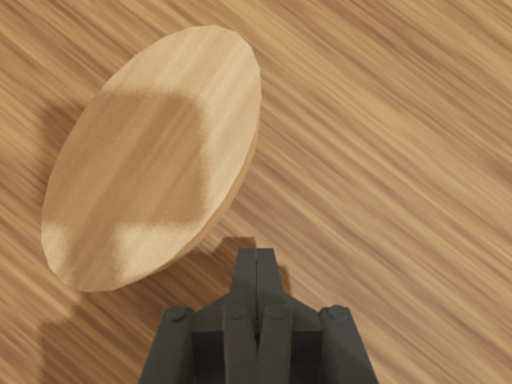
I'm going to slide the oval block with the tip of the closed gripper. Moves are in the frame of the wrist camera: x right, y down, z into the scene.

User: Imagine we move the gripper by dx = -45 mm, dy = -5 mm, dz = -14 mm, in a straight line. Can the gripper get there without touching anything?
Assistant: No

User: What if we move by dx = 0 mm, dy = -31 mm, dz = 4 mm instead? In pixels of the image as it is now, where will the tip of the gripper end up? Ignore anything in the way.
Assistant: (255, 182)

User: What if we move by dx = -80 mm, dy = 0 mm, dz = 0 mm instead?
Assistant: (17, 274)

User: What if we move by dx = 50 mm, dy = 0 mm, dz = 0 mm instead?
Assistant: (404, 274)

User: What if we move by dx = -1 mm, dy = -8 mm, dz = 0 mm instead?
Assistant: (254, 252)
